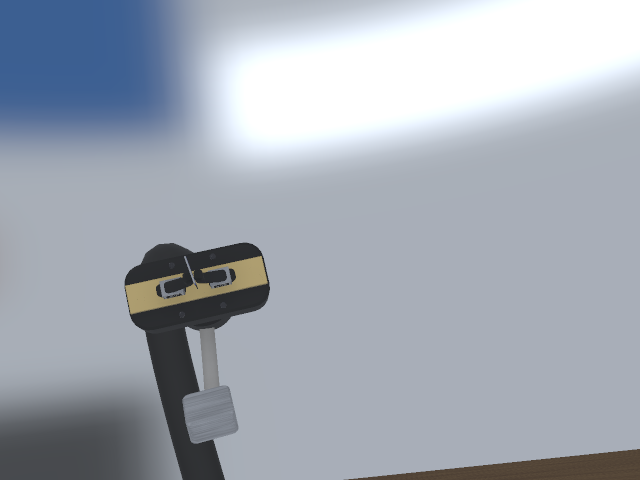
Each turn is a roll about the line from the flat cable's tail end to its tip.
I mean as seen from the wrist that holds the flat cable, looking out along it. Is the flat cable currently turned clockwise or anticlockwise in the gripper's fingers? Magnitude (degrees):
Clockwise, 8.1°

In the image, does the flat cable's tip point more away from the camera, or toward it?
Toward
